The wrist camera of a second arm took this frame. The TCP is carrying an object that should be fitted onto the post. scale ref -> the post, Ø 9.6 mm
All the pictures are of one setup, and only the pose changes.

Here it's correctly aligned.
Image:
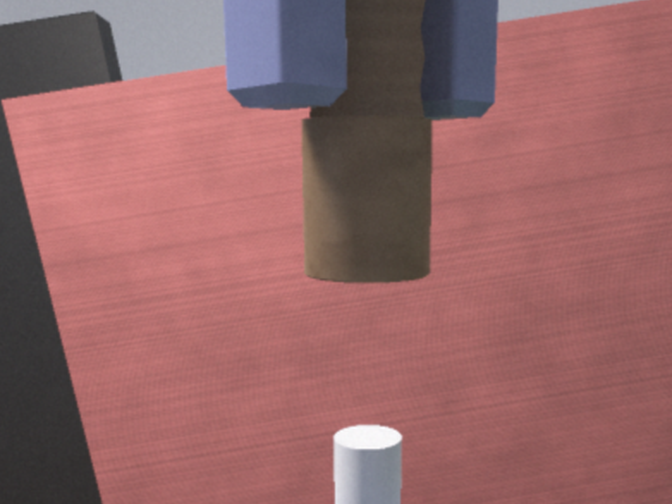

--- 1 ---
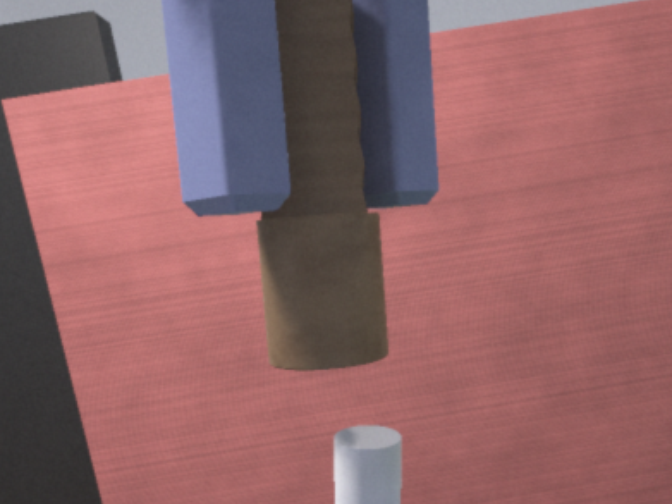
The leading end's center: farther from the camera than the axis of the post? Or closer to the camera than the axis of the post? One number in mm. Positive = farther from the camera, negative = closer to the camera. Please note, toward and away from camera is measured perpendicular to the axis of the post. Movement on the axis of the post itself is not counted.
2.7
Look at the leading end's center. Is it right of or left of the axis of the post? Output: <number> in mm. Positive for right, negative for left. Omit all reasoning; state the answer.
-5.4
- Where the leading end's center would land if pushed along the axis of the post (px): (330, 430)
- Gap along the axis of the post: 10.9 mm

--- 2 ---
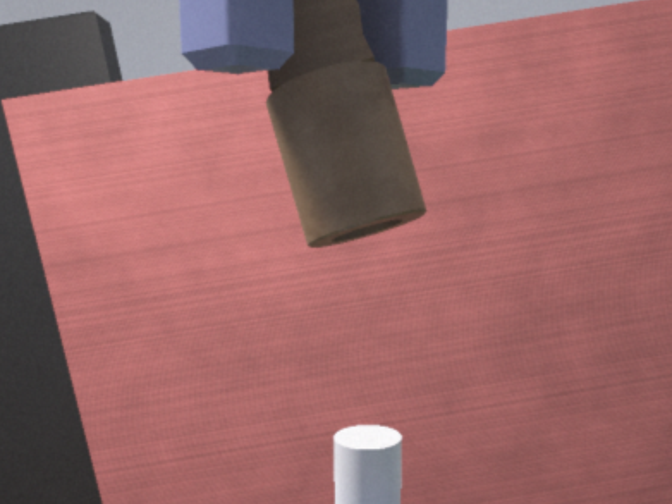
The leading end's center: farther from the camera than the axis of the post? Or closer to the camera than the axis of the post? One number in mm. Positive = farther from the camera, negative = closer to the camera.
2.2
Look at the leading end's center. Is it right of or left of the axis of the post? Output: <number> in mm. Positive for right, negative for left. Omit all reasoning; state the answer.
0.1
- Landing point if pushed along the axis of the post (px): (368, 431)
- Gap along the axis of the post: 29.2 mm

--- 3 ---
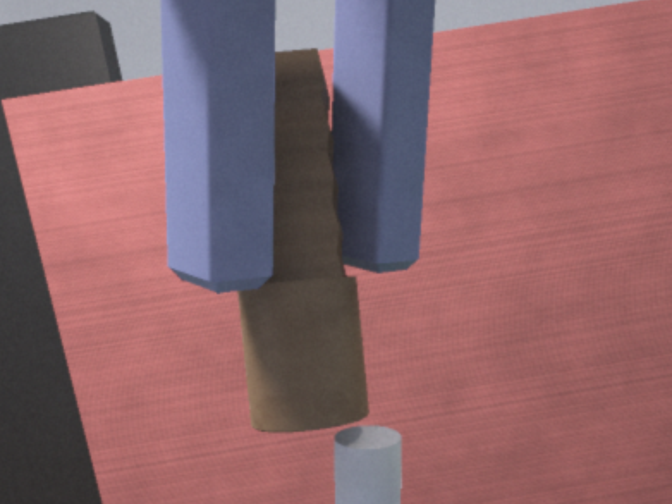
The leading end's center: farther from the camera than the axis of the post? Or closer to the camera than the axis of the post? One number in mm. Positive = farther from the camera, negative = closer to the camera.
2.7
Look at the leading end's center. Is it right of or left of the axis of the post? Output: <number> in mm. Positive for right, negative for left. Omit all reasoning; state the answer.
-8.1
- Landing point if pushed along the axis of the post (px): (311, 431)
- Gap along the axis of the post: 1.7 mm

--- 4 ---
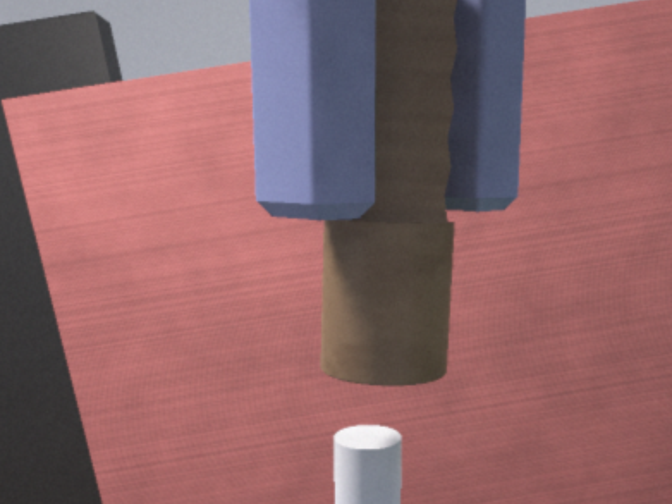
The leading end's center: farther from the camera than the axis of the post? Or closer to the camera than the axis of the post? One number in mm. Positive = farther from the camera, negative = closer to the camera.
-3.1
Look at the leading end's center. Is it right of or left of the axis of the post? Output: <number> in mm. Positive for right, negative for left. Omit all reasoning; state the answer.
2.2
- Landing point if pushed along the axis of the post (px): (383, 444)
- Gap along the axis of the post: 10.7 mm

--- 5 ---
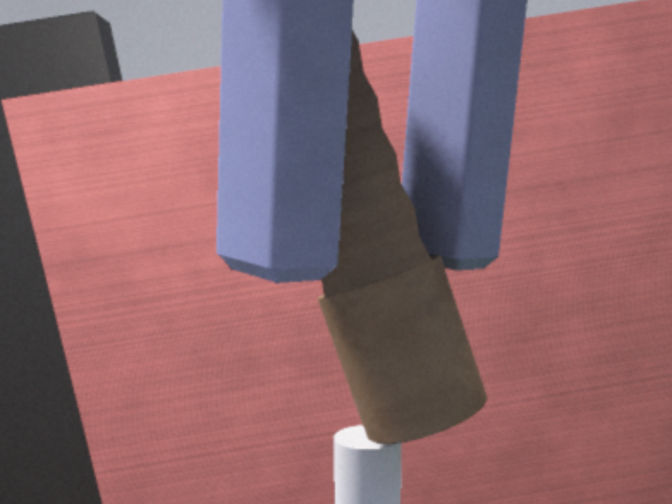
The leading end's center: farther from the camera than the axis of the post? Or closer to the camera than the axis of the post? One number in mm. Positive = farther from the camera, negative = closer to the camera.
-4.8
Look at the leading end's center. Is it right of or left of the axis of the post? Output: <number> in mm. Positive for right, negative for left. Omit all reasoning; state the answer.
8.3
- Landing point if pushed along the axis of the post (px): (426, 449)
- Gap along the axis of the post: 4.6 mm
